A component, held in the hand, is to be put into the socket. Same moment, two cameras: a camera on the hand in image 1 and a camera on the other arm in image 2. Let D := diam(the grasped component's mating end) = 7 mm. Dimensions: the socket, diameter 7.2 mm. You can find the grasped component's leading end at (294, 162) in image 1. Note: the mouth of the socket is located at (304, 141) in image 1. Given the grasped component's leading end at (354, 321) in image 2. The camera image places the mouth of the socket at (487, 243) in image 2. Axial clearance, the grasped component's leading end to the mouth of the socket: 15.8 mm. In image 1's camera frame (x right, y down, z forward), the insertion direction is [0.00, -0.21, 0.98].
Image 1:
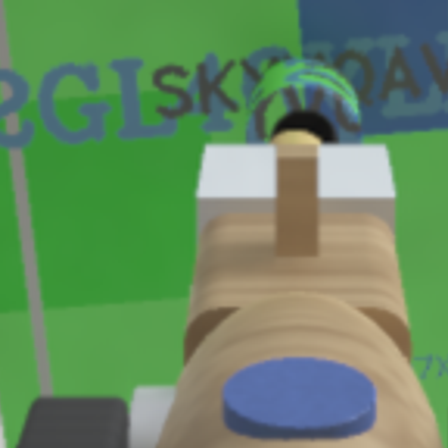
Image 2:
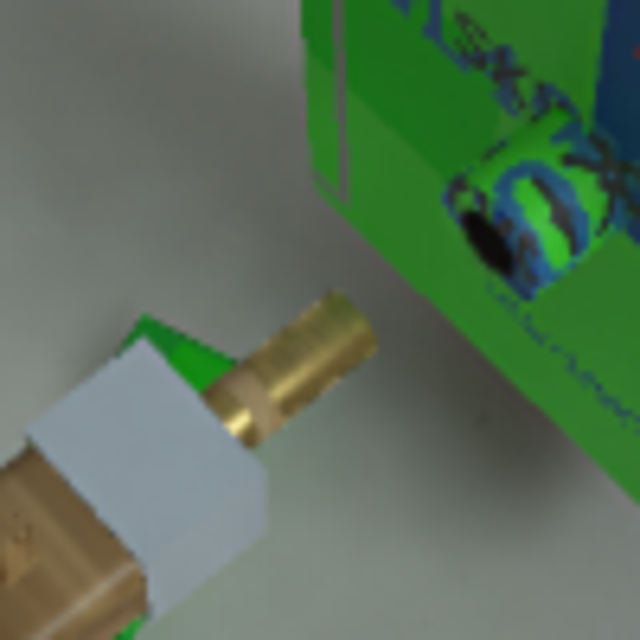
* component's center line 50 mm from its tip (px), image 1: (297, 379)
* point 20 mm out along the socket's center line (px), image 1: (305, 201)
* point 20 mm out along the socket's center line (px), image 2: (326, 369)
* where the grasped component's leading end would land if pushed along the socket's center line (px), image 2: (482, 220)
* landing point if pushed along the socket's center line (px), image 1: (294, 118)
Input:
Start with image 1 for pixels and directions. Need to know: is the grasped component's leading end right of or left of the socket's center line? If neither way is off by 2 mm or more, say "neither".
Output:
neither
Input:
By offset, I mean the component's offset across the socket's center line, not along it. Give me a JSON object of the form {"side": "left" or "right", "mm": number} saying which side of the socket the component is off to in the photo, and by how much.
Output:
{"side": "left", "mm": 1.0}
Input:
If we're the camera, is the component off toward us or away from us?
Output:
toward us
